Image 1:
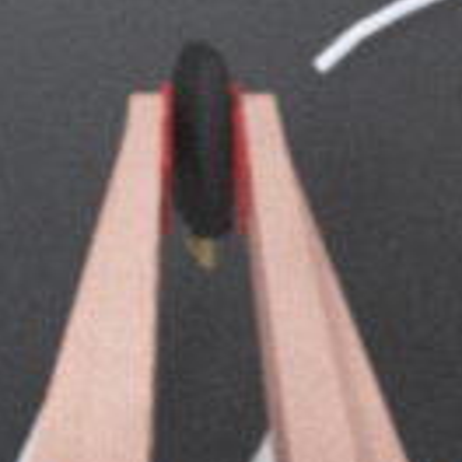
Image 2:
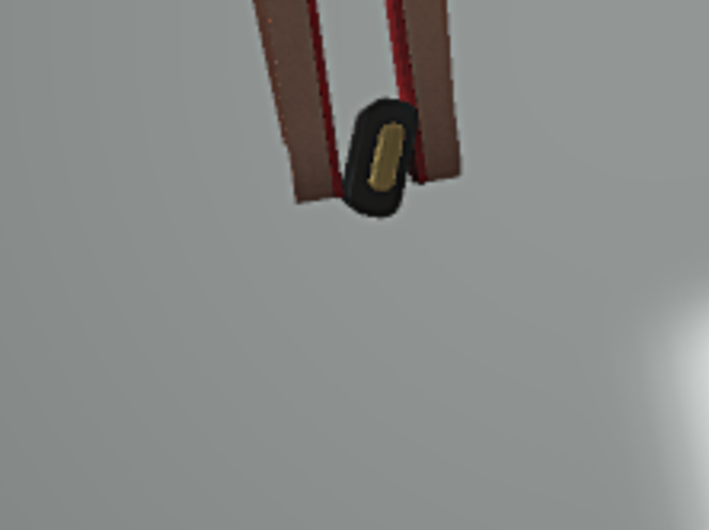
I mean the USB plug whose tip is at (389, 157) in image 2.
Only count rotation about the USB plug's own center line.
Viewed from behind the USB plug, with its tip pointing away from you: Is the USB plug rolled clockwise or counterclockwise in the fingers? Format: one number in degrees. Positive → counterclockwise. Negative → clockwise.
20
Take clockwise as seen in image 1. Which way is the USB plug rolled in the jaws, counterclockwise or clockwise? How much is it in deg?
20 degrees counterclockwise
